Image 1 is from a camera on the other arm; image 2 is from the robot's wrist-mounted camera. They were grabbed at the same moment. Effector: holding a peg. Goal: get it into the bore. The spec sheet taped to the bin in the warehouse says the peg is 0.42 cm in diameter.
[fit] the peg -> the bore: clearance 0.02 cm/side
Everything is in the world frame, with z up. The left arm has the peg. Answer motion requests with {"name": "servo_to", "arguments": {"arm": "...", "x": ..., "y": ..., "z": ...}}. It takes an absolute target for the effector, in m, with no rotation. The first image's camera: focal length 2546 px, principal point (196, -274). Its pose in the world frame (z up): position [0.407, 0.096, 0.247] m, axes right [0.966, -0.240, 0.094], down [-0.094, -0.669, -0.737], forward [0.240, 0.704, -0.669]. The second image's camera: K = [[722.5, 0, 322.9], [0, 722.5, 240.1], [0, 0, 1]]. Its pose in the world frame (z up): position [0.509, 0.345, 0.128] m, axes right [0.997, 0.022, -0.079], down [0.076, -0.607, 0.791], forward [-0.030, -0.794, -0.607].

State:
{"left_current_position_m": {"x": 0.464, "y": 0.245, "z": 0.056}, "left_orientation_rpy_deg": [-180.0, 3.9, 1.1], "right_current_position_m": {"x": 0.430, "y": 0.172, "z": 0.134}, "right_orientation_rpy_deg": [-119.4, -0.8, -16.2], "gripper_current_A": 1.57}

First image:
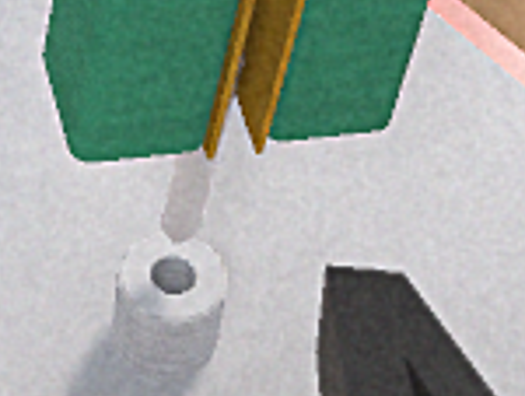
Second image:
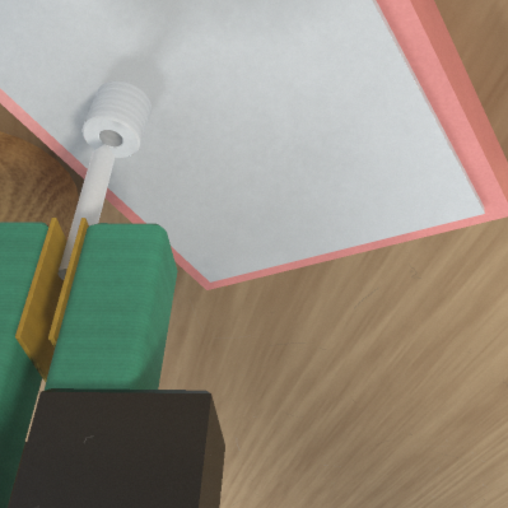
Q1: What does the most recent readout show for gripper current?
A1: 1.57 A
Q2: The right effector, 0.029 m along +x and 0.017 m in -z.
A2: {"name": "servo_to", "arguments": {"arm": "right", "x": 0.459, "y": 0.172, "z": 0.117}}
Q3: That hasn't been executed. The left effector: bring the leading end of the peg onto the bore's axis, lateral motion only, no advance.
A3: {"name": "servo_to", "arguments": {"arm": "left", "x": 0.464, "y": 0.243, "z": 0.056}}
